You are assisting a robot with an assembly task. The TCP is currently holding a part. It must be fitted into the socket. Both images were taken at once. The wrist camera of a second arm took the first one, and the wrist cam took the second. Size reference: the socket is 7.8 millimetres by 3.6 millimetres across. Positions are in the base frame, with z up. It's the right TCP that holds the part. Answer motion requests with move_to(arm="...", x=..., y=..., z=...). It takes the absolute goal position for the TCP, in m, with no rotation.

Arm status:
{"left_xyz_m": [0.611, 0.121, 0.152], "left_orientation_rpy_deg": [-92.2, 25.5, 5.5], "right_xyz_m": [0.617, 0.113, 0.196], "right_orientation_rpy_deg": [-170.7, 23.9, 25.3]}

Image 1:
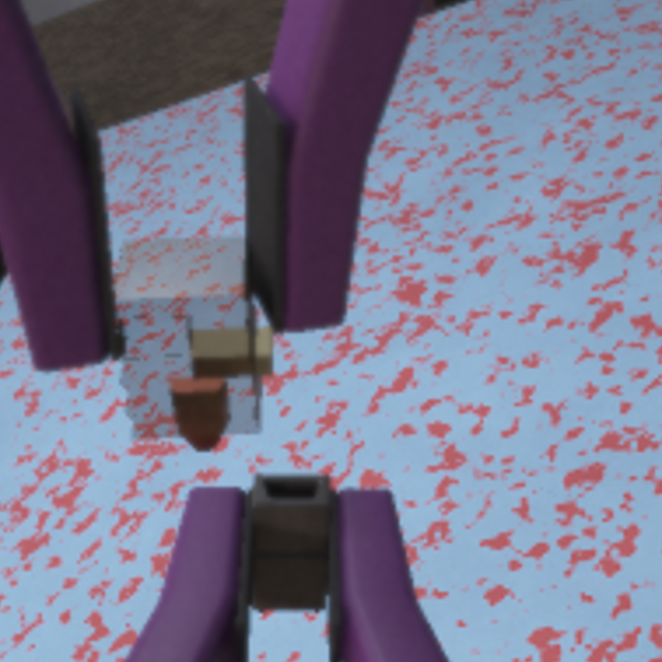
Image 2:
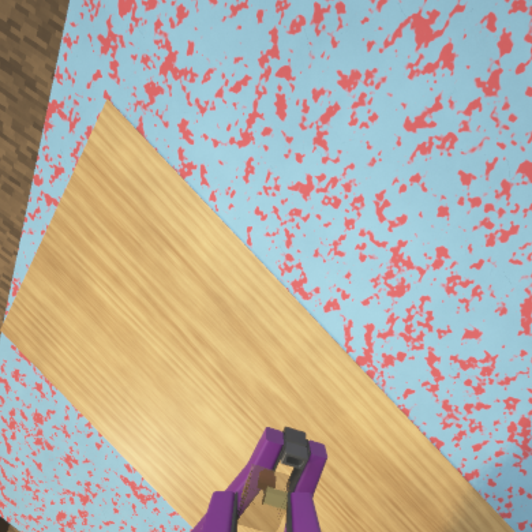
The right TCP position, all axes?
[0.617, 0.113, 0.196]
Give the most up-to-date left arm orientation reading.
[-92.2, 25.5, 5.5]
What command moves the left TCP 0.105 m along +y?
move_to(arm="left", x=0.611, y=0.226, z=0.152)
